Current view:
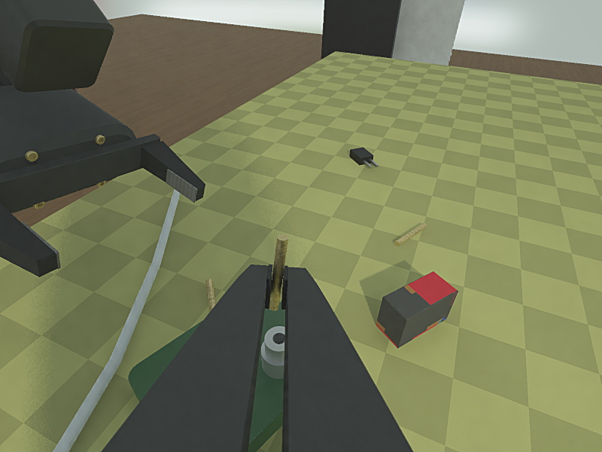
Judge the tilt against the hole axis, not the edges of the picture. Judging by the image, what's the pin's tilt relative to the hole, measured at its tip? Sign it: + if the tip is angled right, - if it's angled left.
-7°
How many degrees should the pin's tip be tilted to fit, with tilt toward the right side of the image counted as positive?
7°
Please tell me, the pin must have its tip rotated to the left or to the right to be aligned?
To the right.
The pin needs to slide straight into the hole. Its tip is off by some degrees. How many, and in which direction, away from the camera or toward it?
8 degrees, toward the camera.
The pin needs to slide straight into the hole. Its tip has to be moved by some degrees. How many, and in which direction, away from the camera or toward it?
8 degrees, away from the camera.
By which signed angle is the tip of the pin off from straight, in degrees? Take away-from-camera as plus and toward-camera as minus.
-8°
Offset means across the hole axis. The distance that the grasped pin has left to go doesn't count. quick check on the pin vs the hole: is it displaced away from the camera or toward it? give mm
away from the camera, 3 mm
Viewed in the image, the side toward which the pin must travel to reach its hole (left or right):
Right
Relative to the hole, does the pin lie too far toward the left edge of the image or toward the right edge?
It lies too far toward the left edge.
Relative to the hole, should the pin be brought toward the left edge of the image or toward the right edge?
It should be brought toward the right edge.
